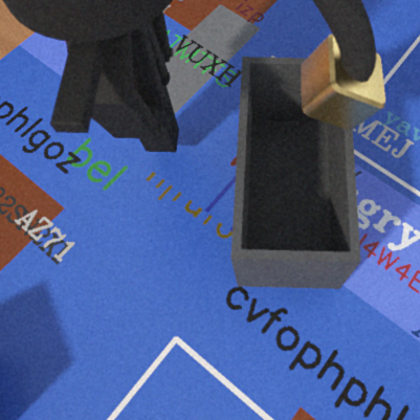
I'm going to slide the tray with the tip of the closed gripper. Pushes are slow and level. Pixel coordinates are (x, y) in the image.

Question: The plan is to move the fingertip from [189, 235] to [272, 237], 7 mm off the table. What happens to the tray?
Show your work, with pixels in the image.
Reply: In the image, it goes mostly right.
The center of mass is at [291, 178]. Projected to the push's height, it's at [289, 191].
The push's line passes below the center of mass.
Pushing right, below the center of mass, turns it counterclockwise.
Answer: It slides, and turns counterclockwise by about 10° (seen from above).
